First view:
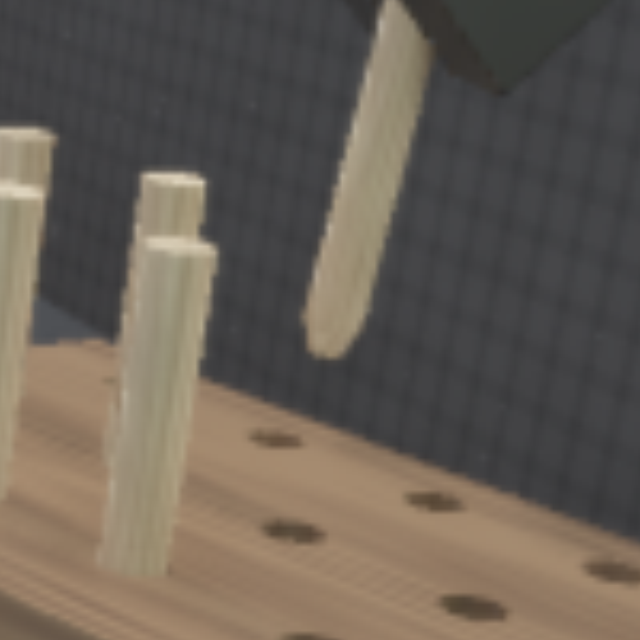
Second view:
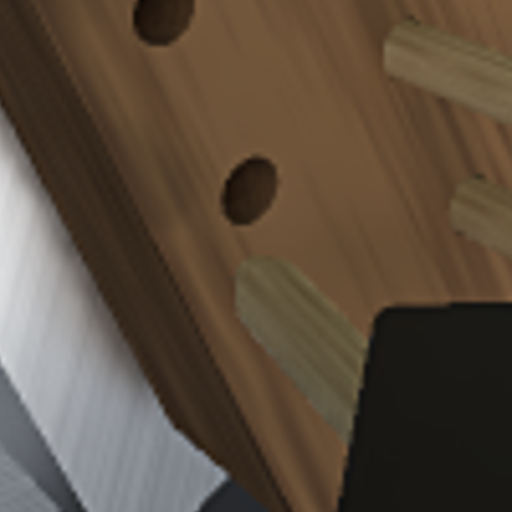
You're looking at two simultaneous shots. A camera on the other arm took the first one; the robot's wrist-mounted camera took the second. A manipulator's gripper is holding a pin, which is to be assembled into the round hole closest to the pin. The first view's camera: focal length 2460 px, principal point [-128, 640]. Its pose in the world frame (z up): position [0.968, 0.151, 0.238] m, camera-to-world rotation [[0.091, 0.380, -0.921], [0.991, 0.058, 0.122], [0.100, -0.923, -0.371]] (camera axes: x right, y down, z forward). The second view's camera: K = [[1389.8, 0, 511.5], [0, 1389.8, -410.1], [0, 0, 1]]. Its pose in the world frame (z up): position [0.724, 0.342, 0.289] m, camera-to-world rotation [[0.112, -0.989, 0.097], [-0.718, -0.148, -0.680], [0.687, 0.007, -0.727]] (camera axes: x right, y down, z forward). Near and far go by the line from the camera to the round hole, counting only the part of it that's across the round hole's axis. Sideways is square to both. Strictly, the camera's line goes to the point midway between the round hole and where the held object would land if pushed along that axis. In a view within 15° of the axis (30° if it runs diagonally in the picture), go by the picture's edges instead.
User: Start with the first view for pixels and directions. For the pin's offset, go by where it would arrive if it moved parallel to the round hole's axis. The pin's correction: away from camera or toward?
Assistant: Toward the camera.
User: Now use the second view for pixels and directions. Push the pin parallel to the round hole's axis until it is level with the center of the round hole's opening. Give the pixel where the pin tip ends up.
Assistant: [200, 240]
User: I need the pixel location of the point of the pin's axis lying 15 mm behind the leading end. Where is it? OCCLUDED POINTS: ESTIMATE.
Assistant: [315, 344]
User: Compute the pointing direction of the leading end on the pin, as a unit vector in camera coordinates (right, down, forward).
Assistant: [-0.59, -0.08, 0.81]
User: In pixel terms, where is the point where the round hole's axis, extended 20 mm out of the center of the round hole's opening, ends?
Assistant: [351, 249]
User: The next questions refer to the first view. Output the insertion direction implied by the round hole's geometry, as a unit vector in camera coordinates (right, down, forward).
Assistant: [-0.10, 0.92, 0.37]
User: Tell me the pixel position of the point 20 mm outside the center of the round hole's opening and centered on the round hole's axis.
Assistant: [299, 291]
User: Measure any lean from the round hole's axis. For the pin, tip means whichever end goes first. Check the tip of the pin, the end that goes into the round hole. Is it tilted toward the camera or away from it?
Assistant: Toward the camera
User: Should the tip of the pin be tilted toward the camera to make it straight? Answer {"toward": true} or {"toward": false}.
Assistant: {"toward": false}
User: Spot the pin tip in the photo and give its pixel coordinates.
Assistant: [324, 354]
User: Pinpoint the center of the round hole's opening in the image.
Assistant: [274, 439]
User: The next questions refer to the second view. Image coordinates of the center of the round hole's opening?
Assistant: [250, 190]
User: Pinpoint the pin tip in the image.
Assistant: [251, 273]
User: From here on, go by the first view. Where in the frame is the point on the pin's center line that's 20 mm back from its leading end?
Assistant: [363, 204]
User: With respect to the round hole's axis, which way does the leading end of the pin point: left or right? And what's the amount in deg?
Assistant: 5° left
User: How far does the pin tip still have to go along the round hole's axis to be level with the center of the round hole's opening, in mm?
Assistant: 11 mm
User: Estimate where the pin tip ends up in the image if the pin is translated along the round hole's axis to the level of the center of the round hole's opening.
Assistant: [310, 432]
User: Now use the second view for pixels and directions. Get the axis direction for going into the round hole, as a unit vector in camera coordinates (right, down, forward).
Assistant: [-0.69, -0.01, 0.73]
